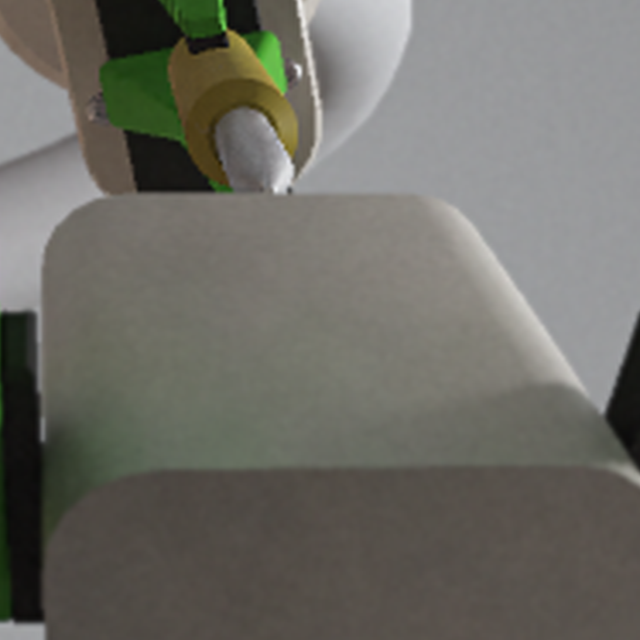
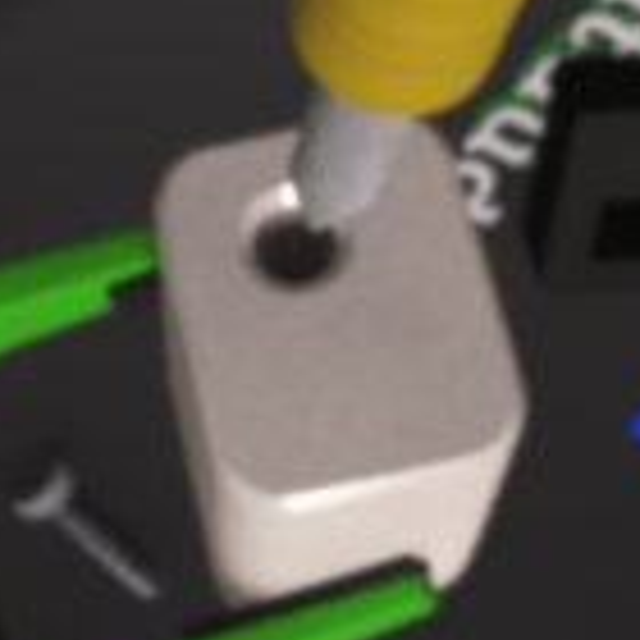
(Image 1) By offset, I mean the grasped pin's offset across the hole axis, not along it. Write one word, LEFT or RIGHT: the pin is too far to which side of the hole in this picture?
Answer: RIGHT

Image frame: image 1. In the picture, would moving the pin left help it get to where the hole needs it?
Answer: Yes

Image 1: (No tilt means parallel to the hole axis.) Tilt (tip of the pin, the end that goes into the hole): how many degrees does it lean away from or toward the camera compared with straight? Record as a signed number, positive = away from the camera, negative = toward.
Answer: -7°
